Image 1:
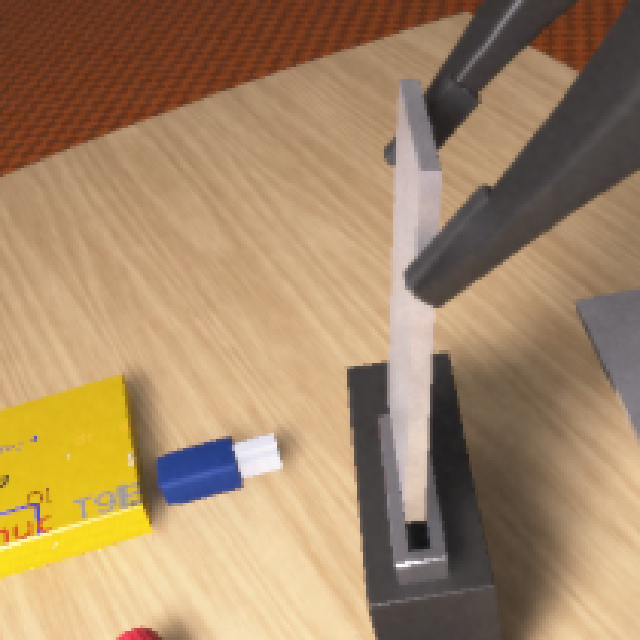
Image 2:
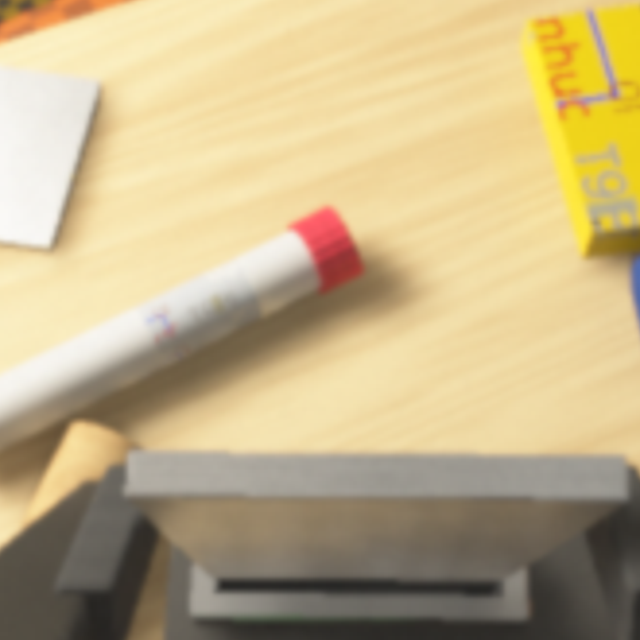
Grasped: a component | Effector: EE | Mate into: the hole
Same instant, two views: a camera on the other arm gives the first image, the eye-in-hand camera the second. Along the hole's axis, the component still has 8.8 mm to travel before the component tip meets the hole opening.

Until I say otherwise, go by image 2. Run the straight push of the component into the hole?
No. Swing the component's tail end 9° up in the image, pivoting on its lower end. Then guide it straight in.
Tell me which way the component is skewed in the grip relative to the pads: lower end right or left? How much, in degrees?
left, 2°
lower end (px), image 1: (405, 457)
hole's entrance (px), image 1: (410, 481)
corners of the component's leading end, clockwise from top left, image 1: (388, 400), (404, 400), (424, 521), (406, 522)
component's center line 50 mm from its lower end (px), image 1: (410, 295)
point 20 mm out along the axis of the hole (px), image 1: (399, 425)
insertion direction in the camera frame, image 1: [0.03, 0.74, 0.67]
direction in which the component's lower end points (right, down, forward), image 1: [-0.12, 0.78, 0.62]
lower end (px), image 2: (359, 564)
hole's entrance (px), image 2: (359, 578)
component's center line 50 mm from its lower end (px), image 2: (367, 529)
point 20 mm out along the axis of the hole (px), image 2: (358, 547)
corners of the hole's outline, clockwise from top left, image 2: (216, 561), (503, 564), (505, 596), (214, 592)
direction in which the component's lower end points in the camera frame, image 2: [-0.03, 0.33, 0.94]
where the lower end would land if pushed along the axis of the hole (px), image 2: (359, 577)
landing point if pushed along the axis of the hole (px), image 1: (409, 481)
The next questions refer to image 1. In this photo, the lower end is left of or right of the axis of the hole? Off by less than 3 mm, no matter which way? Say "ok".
ok
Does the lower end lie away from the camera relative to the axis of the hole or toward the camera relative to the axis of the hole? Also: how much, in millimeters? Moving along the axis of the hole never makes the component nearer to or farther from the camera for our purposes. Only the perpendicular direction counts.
0.0 mm
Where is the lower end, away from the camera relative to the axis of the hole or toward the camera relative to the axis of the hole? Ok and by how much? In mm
0.0 mm
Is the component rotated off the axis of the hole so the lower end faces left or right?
left
